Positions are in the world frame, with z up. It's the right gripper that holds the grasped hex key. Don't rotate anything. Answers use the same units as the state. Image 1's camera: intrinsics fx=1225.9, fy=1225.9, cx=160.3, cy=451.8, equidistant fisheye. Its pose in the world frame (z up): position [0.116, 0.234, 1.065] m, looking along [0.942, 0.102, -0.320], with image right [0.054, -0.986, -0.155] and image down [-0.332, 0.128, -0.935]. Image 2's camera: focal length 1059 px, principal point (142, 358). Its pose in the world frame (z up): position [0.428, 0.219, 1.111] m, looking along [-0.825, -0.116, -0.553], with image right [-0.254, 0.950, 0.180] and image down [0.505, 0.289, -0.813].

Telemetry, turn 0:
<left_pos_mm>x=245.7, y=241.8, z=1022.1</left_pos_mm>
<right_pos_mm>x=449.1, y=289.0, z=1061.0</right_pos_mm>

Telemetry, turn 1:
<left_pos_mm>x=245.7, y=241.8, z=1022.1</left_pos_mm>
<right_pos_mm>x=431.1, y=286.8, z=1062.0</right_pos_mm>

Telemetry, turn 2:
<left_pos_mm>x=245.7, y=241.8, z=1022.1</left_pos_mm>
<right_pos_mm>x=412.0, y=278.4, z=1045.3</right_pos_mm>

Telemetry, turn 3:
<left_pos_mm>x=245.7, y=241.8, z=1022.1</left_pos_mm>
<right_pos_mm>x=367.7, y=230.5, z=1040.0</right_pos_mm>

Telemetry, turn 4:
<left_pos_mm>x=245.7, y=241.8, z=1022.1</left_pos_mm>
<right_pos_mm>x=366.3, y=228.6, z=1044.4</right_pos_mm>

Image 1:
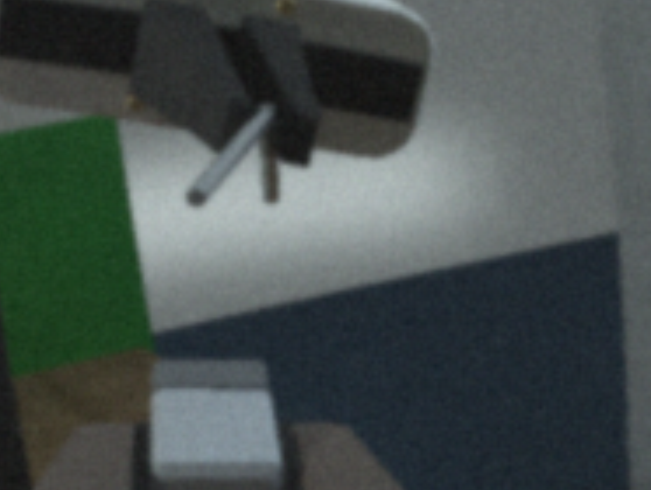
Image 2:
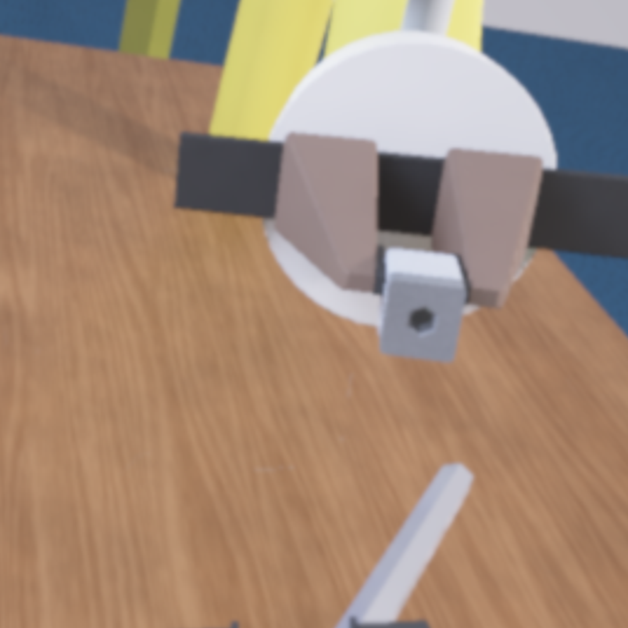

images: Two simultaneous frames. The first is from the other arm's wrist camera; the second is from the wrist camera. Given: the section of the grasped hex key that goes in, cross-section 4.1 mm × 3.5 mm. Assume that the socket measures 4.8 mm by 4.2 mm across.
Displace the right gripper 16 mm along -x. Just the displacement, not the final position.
x=-16.0, y=0.0, z=0.0
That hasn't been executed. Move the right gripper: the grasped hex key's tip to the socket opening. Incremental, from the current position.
x=-67.8, y=-0.8, z=-17.2
